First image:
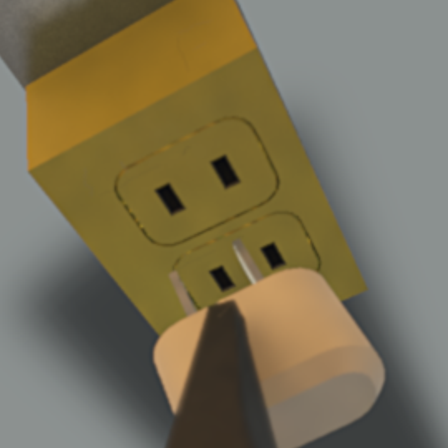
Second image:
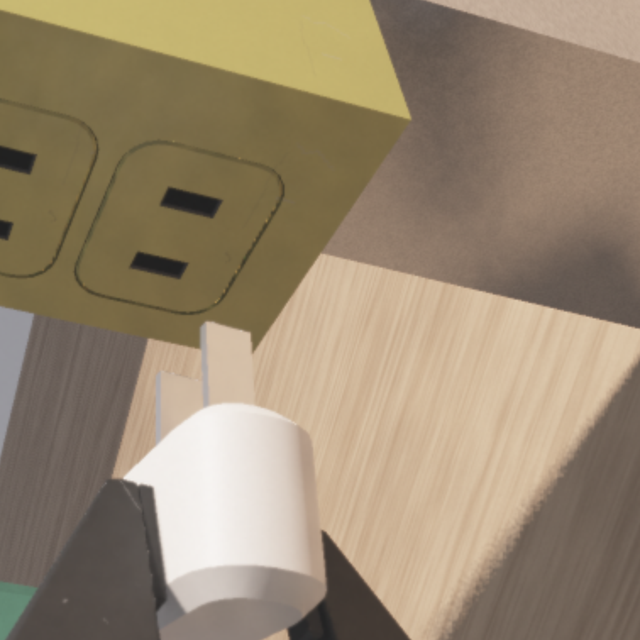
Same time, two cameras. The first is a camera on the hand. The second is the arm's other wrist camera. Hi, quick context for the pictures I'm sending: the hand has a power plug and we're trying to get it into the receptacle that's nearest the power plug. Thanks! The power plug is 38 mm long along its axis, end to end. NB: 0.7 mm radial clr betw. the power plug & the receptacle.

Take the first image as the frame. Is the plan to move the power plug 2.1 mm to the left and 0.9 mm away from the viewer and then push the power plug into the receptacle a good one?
Not yet. That move goes the wrong way. Tilt the power plug's back end 8° to the left and 3° away from the viewer, pivoting on its tip. Roll it 5° anticlockwise, as seen from its back end. Shift the power plug 2.1 mm to the right and 0.9 mm away from the viewer. Then guide it straight in.
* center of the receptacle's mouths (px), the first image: (197, 186)
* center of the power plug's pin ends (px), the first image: (208, 266)
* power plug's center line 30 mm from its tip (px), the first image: (270, 383)
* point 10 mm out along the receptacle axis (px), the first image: (206, 216)
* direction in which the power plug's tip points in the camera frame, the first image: [-0.20, -0.61, 0.77]
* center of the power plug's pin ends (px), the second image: (201, 353)
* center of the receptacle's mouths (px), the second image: (174, 235)
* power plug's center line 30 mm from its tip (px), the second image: (208, 566)
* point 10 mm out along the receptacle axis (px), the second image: (178, 281)
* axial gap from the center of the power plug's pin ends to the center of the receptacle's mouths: 25.0 mm
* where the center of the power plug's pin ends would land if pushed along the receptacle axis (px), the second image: (187, 228)
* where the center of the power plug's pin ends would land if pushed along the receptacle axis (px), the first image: (186, 185)

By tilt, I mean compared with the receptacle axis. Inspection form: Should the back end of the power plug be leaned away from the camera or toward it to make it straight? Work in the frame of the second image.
The back end should be leaned 8° toward the camera.

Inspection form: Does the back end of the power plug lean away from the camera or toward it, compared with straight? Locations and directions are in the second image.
The back end leans 8° away from the camera.

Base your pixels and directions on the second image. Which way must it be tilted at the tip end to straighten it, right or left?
left

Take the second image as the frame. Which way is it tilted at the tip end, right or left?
right
